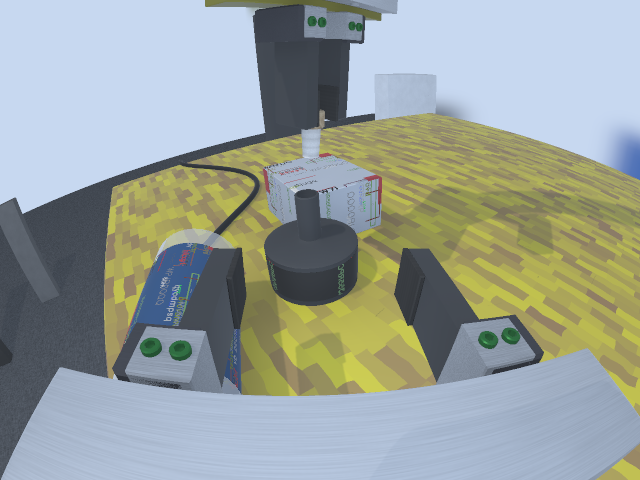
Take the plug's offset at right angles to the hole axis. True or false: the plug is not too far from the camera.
False
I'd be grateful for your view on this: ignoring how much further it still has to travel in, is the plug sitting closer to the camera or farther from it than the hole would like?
farther
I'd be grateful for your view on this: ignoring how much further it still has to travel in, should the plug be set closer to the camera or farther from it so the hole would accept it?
closer
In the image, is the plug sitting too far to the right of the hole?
Yes
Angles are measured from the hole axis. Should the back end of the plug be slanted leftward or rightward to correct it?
It should be slanted leftward.
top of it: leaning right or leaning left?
right
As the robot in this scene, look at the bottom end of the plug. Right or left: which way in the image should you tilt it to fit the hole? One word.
right
